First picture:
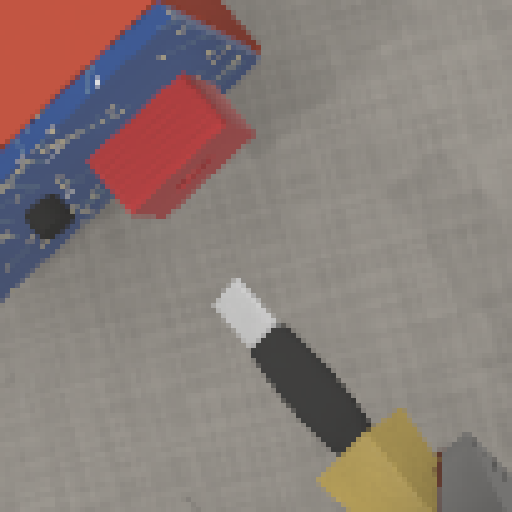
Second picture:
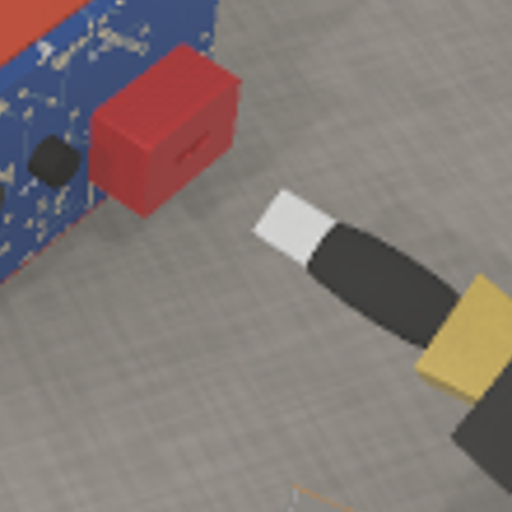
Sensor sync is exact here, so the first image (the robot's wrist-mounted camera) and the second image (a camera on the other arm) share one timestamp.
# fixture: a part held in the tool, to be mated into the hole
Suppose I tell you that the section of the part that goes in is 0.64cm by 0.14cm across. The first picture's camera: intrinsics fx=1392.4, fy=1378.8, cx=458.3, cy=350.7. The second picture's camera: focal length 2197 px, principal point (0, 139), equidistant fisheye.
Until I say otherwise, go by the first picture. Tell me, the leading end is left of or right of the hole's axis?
left

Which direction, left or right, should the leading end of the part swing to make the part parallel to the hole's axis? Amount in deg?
right, 1°

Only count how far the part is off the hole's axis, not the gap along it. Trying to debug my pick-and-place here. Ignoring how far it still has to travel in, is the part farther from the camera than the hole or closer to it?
Closer

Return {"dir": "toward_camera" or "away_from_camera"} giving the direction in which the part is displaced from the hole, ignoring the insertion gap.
{"dir": "toward_camera"}

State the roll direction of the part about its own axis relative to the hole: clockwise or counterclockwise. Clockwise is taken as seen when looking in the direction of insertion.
counterclockwise
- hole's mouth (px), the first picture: (194, 173)
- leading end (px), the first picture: (225, 292)
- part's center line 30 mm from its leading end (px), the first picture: (378, 466)
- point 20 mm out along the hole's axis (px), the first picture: (290, 286)
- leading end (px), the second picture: (269, 210)
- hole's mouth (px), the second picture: (192, 148)
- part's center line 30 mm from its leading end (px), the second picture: (479, 346)
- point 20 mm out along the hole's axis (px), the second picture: (321, 233)
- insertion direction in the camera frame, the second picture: [-0.73, -0.50, 0.46]
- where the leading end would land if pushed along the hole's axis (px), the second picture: (165, 142)
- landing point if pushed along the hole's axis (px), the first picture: (148, 199)
